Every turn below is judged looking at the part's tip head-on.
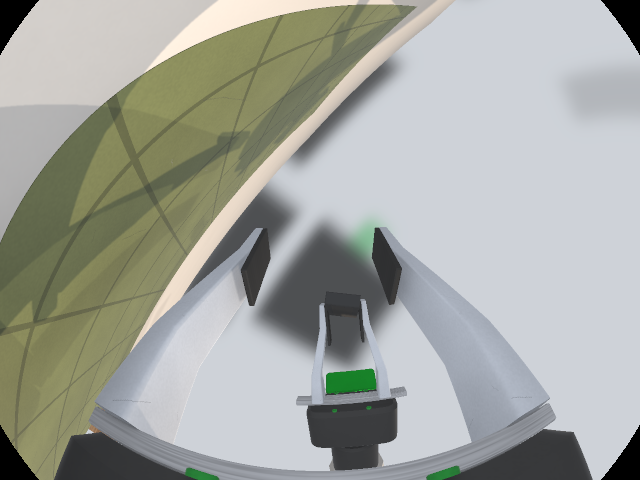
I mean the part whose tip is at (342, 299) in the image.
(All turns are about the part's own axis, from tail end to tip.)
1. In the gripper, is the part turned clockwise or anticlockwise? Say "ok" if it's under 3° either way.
clockwise
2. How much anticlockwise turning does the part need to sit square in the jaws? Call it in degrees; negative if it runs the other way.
12.4
